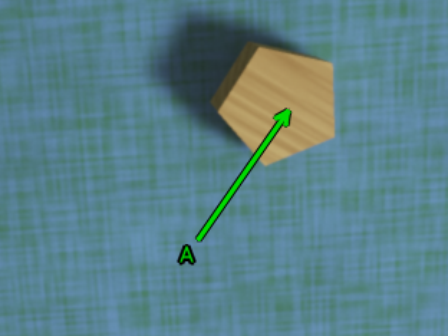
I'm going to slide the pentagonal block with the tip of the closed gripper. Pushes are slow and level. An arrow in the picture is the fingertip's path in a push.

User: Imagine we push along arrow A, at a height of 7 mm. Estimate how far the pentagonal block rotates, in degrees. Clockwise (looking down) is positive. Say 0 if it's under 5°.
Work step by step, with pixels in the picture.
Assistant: The push goes from [198, 238] to [287, 111].
In the picture, it goes mostly up.
The center of mass is at [275, 100].
The push's line passes right of the center of mass.
Pushing up, right of the center of mass, turns it counterclockwise.
Answer: -37
